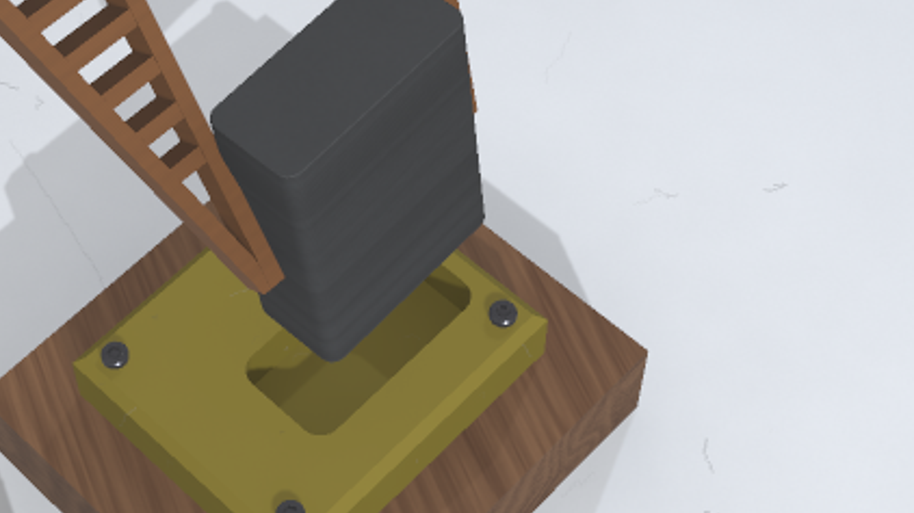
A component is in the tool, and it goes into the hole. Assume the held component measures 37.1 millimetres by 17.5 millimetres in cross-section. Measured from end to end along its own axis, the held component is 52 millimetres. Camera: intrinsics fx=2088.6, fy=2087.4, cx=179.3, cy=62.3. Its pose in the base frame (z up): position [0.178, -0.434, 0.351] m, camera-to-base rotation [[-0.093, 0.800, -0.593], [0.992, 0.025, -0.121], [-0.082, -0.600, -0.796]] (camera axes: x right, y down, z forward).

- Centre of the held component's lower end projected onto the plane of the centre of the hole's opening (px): x=375, y=341
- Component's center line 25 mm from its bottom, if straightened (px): x=372, y=174

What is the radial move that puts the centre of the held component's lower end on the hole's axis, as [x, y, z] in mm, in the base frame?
[-1.7, -2.8, 0.0]
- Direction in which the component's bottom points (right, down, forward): [0.17, 0.60, 0.78]

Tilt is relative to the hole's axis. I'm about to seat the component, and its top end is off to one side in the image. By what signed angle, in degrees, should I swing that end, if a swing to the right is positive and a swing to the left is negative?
5°

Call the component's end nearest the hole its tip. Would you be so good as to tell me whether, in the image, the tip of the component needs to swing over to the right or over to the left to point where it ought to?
It needs to swing 5° over to the left.

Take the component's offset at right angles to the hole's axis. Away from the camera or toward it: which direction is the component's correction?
Away from the camera.

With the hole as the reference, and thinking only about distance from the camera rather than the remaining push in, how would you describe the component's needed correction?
Further from the camera
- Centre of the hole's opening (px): x=359, y=332

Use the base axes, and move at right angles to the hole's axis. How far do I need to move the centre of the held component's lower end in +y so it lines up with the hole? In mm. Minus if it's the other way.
-2.8

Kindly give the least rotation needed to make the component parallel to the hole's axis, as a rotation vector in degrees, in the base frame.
[-5, 0, 0]
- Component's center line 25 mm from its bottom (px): x=357, y=174
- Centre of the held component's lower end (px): x=373, y=260
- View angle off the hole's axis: 30 degrees
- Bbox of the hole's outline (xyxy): [236, 227, 480, 444]
